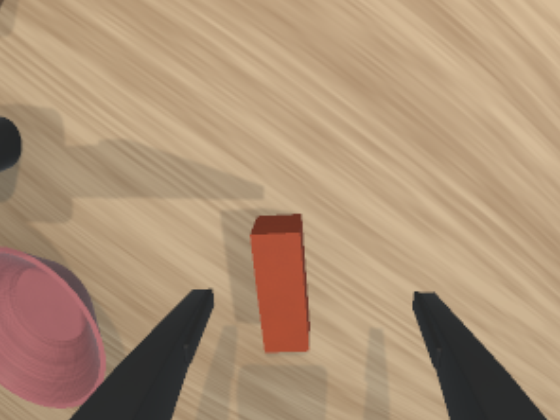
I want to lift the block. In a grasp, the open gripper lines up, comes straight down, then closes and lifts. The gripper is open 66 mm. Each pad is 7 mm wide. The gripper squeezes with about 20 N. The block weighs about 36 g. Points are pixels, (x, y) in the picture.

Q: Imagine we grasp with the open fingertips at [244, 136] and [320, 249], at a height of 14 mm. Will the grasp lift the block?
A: No
